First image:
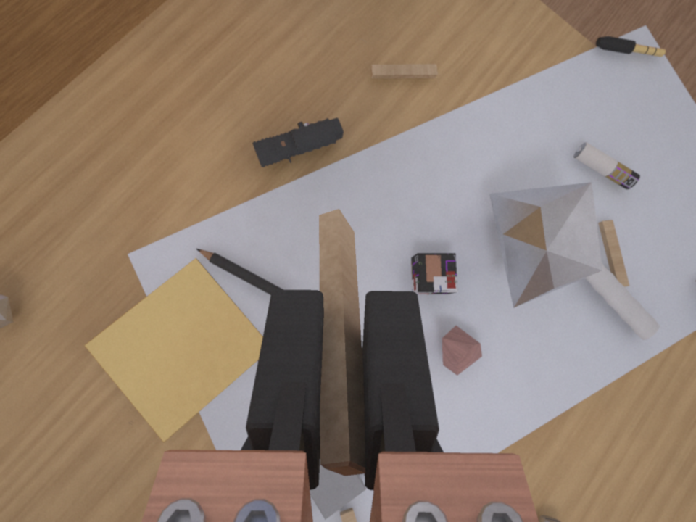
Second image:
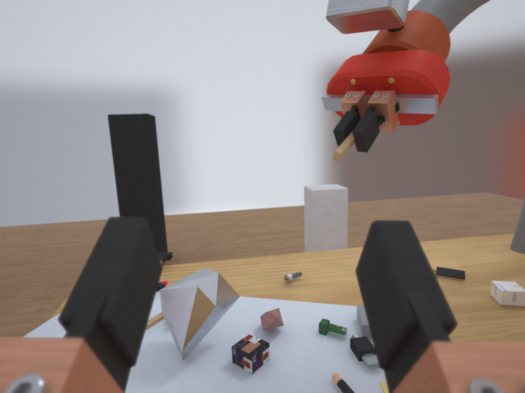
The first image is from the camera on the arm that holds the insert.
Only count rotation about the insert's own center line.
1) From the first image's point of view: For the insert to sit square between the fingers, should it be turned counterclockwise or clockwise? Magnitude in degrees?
Clockwise, 23.3 degrees
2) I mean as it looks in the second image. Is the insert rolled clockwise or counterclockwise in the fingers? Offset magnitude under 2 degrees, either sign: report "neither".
Clockwise
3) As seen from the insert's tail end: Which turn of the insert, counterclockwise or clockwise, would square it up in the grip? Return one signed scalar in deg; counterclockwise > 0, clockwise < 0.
-23.3
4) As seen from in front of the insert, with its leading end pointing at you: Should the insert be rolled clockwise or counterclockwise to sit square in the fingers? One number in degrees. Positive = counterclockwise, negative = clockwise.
23.3
